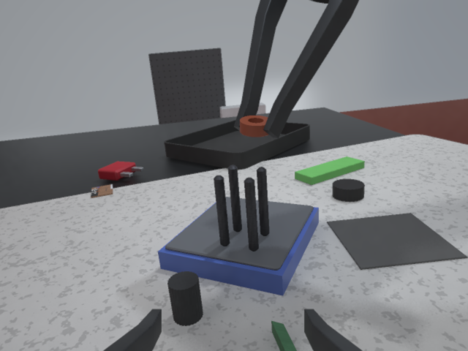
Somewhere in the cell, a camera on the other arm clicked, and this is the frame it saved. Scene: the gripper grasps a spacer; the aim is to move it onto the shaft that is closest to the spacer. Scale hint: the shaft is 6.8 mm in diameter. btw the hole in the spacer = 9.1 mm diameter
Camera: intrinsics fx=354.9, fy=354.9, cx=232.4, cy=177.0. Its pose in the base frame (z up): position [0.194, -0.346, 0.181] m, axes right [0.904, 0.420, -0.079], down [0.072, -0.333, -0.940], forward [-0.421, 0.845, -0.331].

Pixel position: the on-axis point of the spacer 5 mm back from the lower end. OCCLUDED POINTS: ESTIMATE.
(255, 123)
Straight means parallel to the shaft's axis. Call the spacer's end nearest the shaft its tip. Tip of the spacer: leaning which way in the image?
Left
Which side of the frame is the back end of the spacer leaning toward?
Right
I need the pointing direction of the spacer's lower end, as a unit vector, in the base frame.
[-0.14, 0.11, -0.99]
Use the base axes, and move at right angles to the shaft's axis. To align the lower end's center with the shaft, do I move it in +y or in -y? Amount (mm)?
0.5 mm +y
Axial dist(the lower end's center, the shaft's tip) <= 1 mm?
no
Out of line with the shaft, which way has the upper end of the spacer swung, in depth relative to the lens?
Toward the lens
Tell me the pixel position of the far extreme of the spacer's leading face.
(255, 126)
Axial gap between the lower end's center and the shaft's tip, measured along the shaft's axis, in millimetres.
30.0 mm
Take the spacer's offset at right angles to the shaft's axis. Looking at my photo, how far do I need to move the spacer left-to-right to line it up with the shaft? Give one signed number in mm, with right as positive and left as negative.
-5.6 mm
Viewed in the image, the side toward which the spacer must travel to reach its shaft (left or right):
Left
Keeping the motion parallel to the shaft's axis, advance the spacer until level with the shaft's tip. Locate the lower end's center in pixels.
(258, 179)
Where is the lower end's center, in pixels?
(255, 131)
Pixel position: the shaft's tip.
(249, 178)
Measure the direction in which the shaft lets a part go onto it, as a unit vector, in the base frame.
[0.00, 0.00, -1.00]
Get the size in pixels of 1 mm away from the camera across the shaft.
0.5
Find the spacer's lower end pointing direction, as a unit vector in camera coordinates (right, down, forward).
[0.00, 0.88, 0.47]
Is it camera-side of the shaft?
Yes.
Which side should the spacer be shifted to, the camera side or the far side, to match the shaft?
The far side, 2.9 mm.
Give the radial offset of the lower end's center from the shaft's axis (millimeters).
6.3
